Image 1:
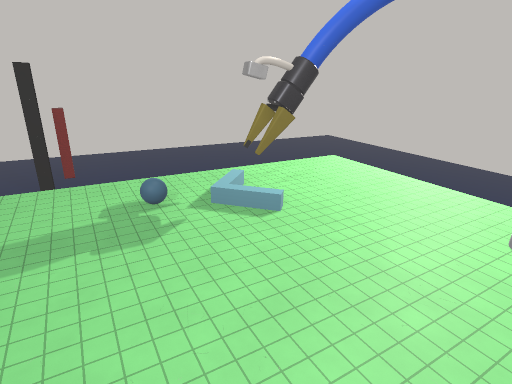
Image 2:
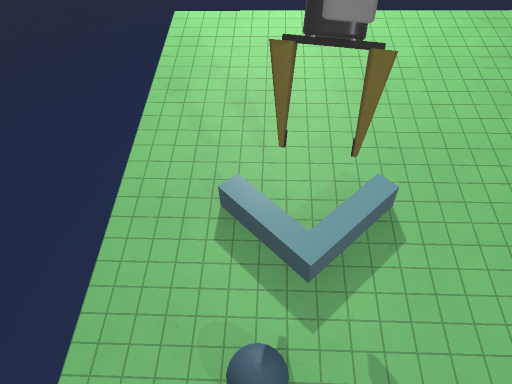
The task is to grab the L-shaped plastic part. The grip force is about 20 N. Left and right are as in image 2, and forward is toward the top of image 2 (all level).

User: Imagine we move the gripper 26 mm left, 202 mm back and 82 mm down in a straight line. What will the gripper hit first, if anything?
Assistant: The ball
